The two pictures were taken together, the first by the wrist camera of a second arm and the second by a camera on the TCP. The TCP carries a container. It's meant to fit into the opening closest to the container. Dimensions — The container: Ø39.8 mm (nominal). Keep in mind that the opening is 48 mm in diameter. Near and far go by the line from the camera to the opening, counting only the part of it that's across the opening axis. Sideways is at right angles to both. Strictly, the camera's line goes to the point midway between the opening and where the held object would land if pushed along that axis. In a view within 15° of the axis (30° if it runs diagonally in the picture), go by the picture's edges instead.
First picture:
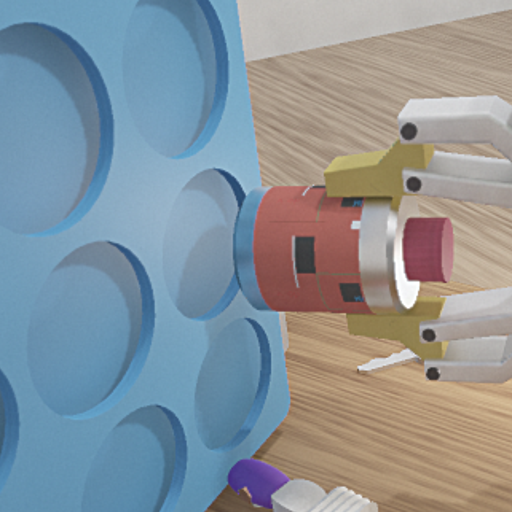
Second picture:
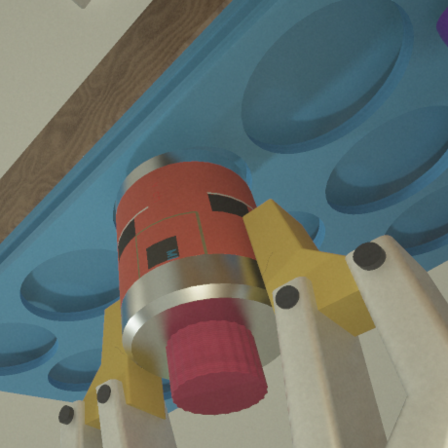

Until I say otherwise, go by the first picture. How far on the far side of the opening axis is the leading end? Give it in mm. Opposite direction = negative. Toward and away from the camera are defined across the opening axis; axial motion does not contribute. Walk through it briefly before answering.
The first picture: leading end at (256, 249), opening at (210, 245)
The second picture: leading end at (180, 199), opening at (182, 204)
Let g be the gap along the axis, d the offset away from the first picture's camera, and s the offset downward in the first picture
s ≈ -1.3 mm
In the first picture it looks 14.4 mm out along the axis: 0.83 g + 0.56 d = 14.4
In the second picture it looks -1.5 mm out along the axis: 0.76 g - 0.65 d + 0.06 s = -1.5
Solving: g = 8.9 mm, d = 12.6 mm
So: +12.6
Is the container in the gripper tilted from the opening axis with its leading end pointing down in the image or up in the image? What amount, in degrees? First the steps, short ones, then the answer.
Leading end at (256, 249)
50 mm back along its center line: (407, 249)
If it were straight, that would be at (399, 273)
The difference has a component of 24.6 px up in the image
At about 3.3 px/mm, that's 24.6 / 3.3 = 7.5 mm
Its tail end leans asin(7.5 / 50) = 9° that way, so its leading end points down in the image
So: Down, 9 degrees
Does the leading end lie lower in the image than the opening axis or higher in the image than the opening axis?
Higher
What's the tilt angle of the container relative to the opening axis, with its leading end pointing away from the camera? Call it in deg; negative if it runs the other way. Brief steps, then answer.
If it were straight, the container would be seen about 59° from end-on
It's seen about 66° from end-on
Its tail end leans 66 - 59 = 7° farther from the camera, so its leading end points closer to the camera
So: -7
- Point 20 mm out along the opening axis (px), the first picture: (266, 255)
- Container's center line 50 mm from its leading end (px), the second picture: (208, 342)
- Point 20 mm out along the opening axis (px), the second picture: (202, 249)
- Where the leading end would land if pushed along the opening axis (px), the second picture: (171, 180)
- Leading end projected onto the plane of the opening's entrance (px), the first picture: (233, 245)
